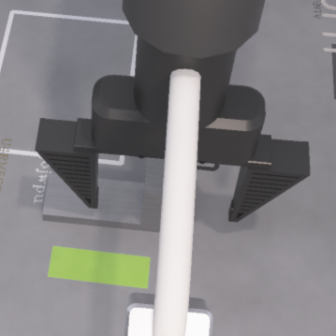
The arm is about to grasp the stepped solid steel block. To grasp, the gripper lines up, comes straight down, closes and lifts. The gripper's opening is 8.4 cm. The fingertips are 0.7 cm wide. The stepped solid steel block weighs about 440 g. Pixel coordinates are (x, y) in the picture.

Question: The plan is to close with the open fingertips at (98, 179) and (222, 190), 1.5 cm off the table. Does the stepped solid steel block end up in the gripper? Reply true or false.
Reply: true
